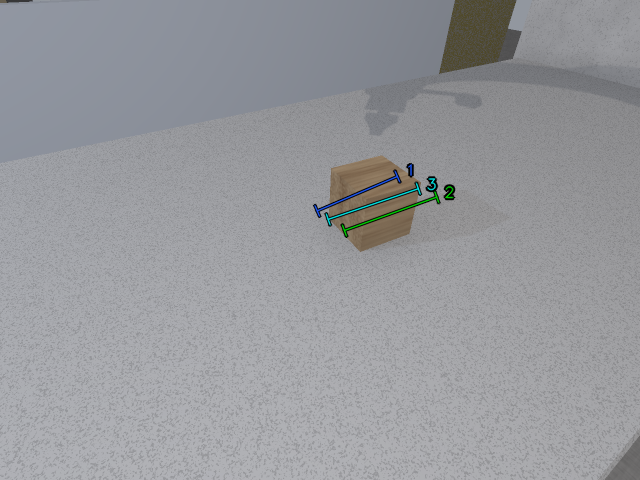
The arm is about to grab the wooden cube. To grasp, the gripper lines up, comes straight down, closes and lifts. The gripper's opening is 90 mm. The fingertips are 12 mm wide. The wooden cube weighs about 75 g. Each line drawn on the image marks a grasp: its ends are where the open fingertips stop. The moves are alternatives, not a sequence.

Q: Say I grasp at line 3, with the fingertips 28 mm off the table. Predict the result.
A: It's held firmly, and lifts cleanly.

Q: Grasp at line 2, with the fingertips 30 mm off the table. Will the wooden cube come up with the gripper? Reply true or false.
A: true
